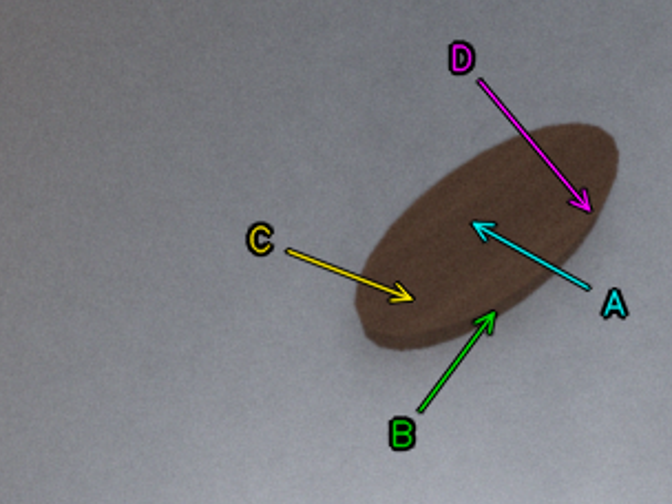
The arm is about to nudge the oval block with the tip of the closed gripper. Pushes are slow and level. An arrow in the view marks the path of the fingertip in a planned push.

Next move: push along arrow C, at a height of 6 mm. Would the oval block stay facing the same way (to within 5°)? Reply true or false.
false
